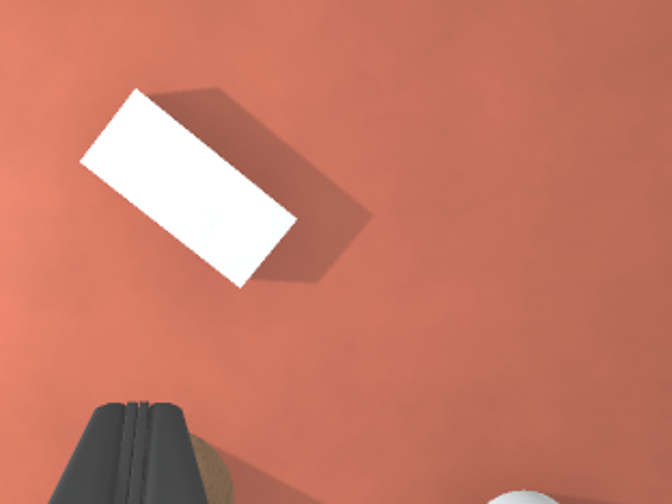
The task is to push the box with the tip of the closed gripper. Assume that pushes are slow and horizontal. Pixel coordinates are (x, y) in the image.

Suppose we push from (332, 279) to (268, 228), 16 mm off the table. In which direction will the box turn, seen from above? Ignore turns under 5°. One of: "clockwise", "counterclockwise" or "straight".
straight
